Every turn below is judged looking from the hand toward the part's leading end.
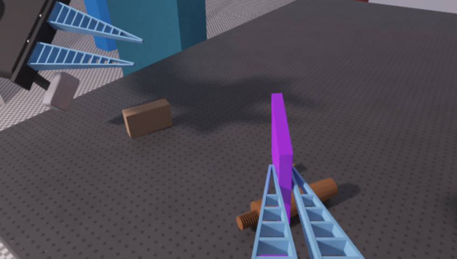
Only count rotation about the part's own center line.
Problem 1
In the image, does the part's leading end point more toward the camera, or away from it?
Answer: away
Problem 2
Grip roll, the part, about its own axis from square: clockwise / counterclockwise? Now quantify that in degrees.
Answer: counterclockwise, 5 degrees
